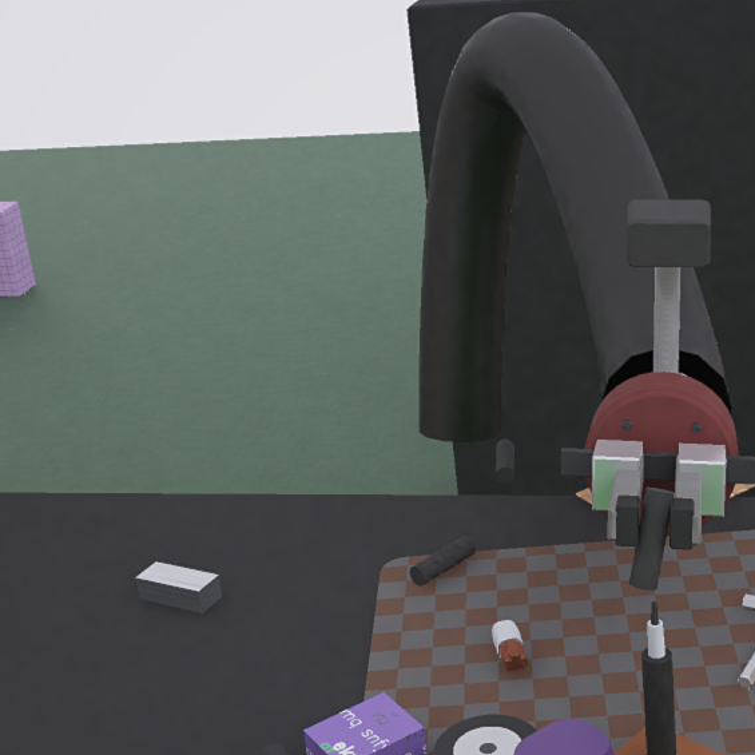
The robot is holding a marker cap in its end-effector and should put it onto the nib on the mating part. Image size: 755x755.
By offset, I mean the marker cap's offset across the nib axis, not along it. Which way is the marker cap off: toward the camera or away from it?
Away from the camera, 3.3 mm.
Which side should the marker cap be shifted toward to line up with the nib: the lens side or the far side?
the lens side
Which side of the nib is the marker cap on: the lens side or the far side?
the far side
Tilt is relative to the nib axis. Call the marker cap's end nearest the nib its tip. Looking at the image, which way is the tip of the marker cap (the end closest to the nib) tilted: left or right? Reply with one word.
left
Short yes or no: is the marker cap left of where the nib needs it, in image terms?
Yes
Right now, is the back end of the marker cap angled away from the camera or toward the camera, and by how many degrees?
Away from the camera, 22.2 degrees
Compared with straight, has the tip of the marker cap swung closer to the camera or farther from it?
closer
